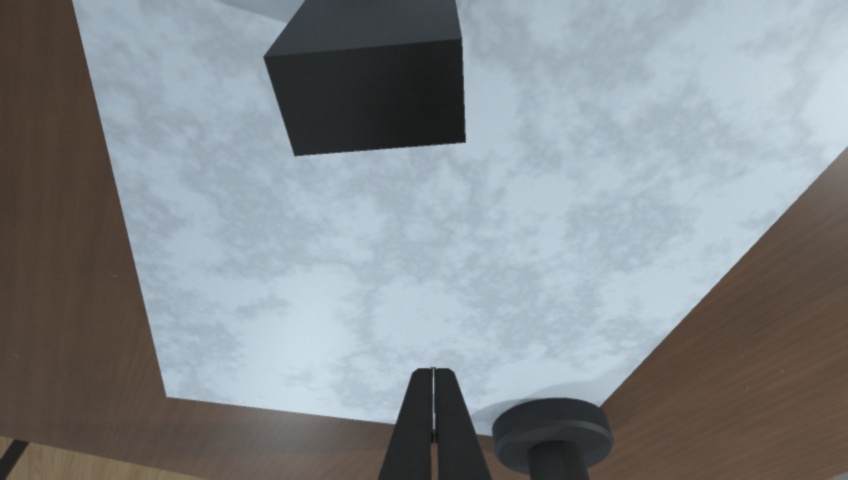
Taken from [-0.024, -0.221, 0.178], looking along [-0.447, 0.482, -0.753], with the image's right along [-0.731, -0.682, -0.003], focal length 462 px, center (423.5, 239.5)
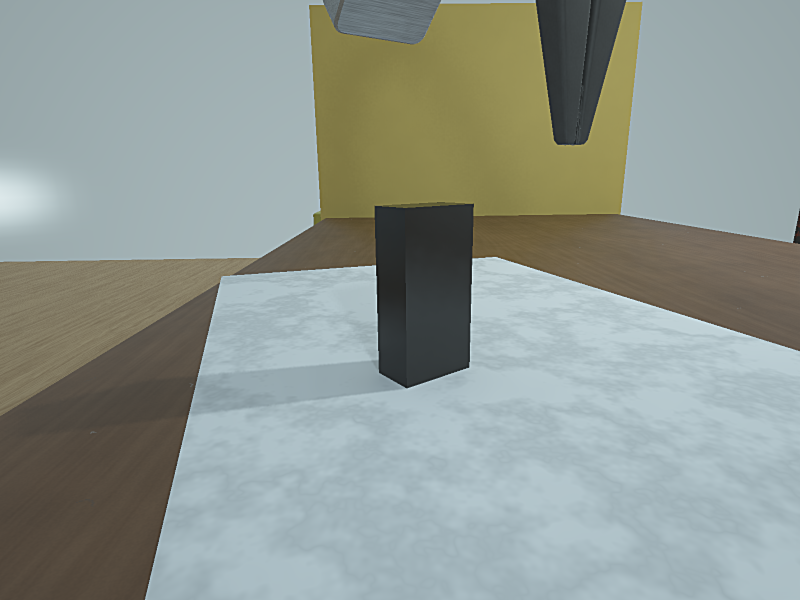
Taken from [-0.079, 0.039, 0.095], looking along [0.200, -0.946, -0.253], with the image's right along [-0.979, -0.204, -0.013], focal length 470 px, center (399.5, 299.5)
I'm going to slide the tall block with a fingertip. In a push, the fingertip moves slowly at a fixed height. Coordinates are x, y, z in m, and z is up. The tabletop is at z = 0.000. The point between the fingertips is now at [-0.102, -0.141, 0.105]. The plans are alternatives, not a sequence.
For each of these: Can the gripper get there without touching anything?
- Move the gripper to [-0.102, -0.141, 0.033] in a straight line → Yes.
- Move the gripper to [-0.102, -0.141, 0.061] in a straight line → Yes.
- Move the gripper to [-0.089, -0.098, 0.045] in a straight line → Yes.
